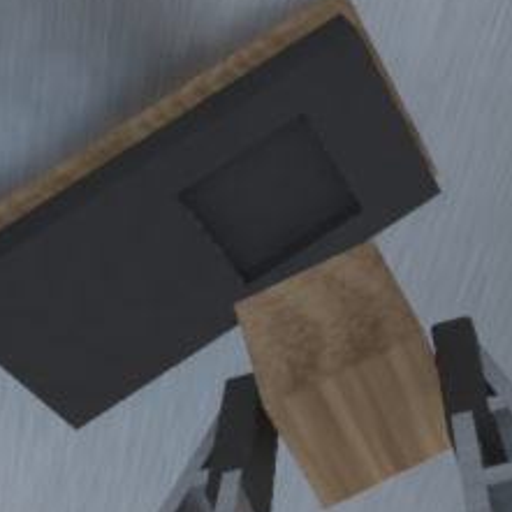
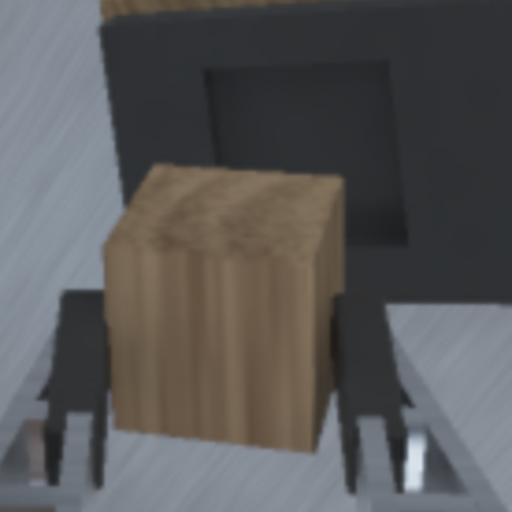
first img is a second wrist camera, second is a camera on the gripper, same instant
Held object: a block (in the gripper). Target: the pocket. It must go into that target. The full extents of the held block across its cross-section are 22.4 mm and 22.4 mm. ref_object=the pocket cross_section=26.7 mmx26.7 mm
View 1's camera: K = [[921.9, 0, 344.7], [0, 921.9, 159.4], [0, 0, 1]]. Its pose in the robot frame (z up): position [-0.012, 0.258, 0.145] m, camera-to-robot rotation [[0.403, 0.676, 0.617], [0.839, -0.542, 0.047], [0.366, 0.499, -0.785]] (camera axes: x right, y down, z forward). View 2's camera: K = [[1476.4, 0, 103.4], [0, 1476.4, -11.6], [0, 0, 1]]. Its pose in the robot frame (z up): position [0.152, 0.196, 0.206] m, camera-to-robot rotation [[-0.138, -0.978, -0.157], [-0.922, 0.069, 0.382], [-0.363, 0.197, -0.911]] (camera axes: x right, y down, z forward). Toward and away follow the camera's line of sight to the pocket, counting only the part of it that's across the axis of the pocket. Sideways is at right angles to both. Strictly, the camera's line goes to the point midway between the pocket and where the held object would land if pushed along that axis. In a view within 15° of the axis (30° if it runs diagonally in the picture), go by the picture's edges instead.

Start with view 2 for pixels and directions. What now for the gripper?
Swing the block's back end 4° left and 5° toward the top of the picture, pivoting on its leading end. Roll it 7° counterclockwise, as seen from its back end. Move the block 1.8 mm left. Then slide it straight in.
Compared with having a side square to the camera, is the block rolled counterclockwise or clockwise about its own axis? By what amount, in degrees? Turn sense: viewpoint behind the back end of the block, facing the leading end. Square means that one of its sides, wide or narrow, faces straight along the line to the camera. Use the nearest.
23° counterclockwise
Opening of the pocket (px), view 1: [273, 203]
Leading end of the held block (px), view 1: [329, 322]
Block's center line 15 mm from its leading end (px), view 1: [356, 388]
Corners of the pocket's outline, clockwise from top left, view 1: [174, 195], [303, 112], [363, 210], [246, 286]
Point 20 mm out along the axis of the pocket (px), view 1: [310, 268]
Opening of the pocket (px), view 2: [304, 156]
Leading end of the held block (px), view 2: [250, 256]
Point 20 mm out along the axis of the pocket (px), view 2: [267, 203]
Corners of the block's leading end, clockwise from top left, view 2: [155, 163], [343, 176], [344, 348], [163, 330]
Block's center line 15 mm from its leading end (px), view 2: [223, 317]
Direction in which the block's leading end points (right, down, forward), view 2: [0.29, -0.29, 0.91]
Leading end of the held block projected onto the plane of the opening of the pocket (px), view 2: [316, 167]
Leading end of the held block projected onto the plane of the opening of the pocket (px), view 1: [262, 202]
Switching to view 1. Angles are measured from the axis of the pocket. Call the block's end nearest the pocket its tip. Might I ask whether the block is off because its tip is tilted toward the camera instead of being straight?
No
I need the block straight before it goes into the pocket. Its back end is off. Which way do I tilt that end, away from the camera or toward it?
Away from the camera.
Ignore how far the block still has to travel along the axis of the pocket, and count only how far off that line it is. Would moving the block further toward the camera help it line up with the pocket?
No
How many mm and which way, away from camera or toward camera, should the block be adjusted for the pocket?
1.5 mm away from the camera.
